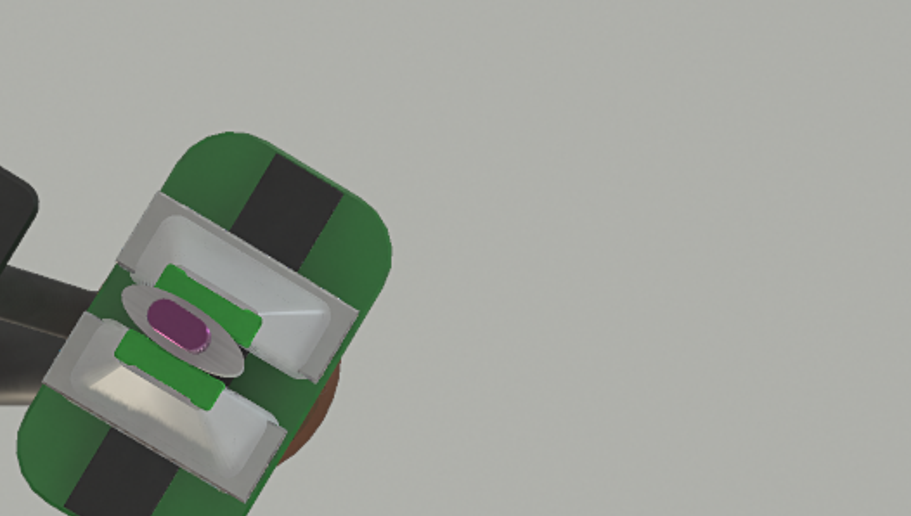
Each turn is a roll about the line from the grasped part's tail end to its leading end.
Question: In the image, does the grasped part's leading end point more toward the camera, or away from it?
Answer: toward
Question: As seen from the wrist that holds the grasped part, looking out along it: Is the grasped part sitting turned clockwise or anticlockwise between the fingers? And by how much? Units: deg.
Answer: anticlockwise, 3°
